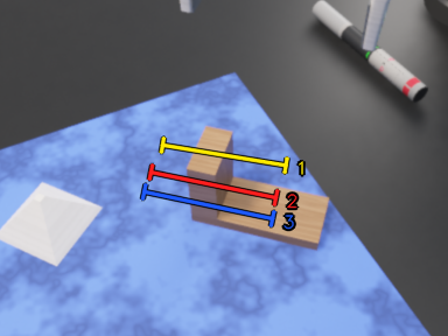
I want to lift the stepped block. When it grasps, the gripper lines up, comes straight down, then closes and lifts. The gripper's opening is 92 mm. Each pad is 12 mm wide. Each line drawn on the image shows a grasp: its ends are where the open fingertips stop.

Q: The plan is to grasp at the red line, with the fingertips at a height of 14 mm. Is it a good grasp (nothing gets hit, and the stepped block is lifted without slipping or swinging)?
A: Yes.
